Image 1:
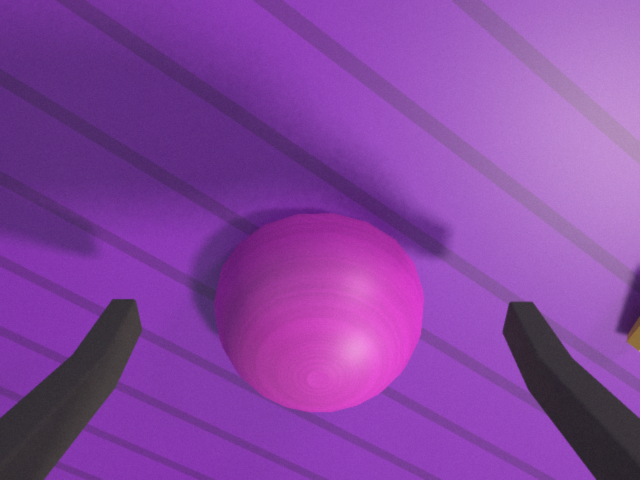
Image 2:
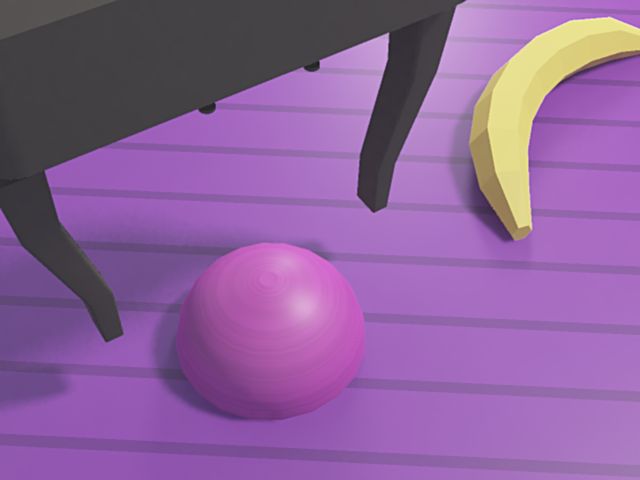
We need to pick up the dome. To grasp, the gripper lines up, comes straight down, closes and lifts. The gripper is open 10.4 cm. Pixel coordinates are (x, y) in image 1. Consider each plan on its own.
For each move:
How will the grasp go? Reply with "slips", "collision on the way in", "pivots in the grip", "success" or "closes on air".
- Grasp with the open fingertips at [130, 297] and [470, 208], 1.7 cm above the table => slips
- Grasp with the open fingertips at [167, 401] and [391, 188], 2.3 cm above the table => slips
